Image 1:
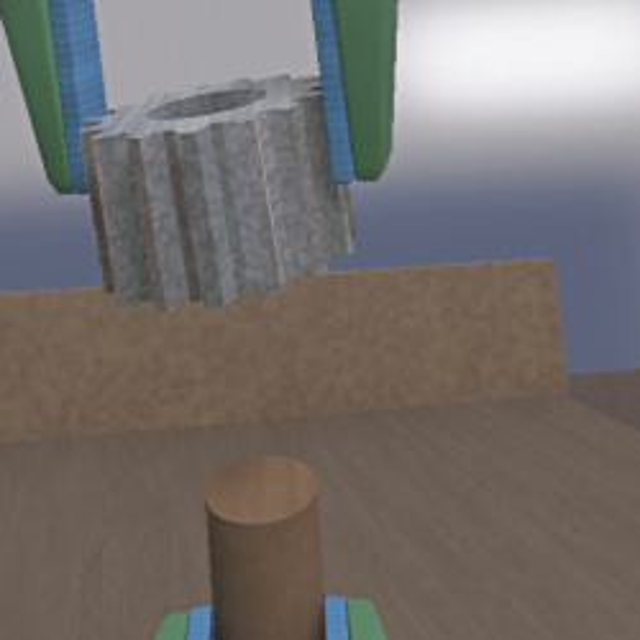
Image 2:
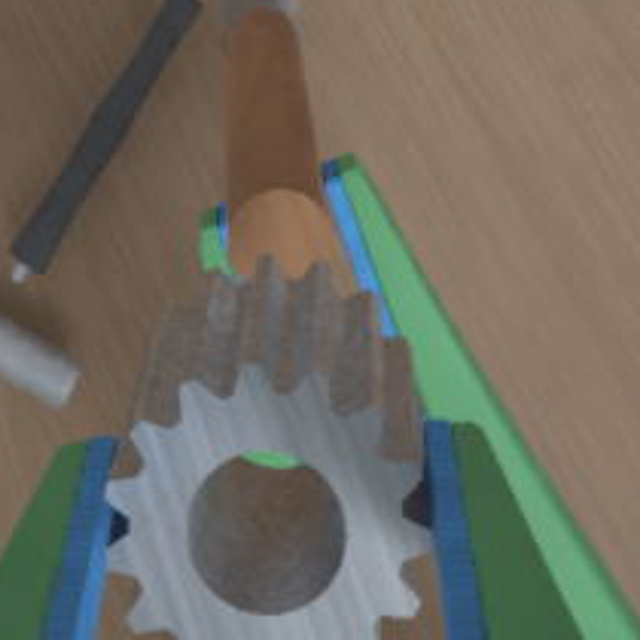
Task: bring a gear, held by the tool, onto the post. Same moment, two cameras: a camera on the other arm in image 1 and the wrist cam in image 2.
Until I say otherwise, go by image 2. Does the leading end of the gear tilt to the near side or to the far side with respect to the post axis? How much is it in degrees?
far side, 1°
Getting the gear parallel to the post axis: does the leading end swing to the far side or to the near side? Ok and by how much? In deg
near side, 1°
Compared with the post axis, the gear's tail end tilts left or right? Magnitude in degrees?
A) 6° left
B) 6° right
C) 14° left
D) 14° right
A
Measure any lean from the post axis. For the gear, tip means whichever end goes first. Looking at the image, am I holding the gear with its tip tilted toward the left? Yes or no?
No
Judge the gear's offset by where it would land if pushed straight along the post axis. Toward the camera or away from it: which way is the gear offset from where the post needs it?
Away
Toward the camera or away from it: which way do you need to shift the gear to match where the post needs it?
Toward
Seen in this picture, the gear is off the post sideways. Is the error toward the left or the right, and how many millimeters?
Toward the left, 1.3 mm
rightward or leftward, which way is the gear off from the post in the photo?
leftward
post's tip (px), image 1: (261, 488)
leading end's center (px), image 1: (231, 258)
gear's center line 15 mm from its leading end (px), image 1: (208, 114)
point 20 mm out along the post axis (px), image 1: (248, 299)
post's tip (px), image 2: (279, 242)
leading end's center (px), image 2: (278, 397)
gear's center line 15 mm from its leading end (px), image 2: (267, 521)
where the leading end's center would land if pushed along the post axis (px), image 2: (268, 251)
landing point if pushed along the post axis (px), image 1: (247, 491)
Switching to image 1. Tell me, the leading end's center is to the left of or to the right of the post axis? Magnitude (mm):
left, 1.5 mm
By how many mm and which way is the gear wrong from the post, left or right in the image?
1.5 mm left
